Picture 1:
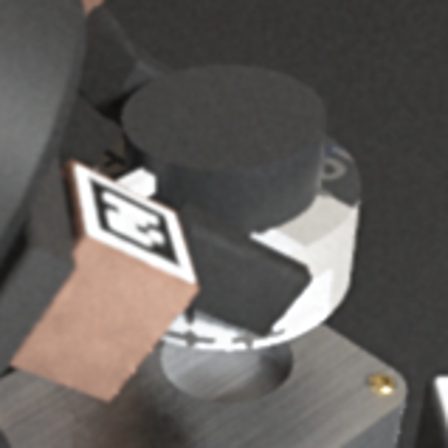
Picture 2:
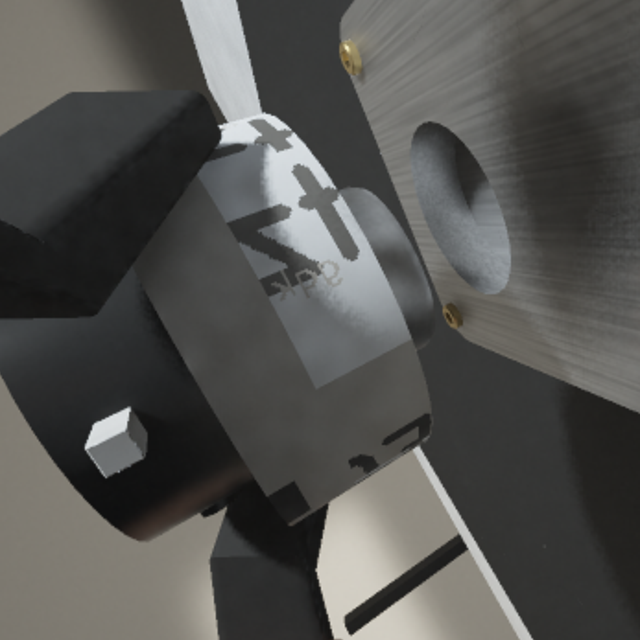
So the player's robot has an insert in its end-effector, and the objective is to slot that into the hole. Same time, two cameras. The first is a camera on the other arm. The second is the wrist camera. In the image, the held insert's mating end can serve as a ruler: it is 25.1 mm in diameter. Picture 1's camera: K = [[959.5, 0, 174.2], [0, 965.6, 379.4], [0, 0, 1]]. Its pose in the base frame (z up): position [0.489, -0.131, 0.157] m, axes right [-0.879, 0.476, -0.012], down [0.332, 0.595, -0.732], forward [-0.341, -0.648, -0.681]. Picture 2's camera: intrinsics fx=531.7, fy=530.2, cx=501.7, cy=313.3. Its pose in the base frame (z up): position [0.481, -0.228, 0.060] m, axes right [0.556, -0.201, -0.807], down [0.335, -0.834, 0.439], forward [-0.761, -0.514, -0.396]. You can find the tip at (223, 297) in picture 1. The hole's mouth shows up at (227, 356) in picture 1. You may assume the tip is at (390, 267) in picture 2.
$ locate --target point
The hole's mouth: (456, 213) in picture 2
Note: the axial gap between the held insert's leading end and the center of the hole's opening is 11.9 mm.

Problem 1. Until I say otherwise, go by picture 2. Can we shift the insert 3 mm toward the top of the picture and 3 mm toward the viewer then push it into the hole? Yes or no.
No. Tilt the insert's back end 2 degrees away from the viewer, pivoting on its tip. Then make that move, and guide it straight in.
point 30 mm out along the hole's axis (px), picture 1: (231, 232)
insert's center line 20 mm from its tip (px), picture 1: (223, 212)
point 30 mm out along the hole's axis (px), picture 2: (257, 299)
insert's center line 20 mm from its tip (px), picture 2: (255, 328)
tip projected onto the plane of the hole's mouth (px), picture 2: (459, 236)
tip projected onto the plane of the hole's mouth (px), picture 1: (222, 343)
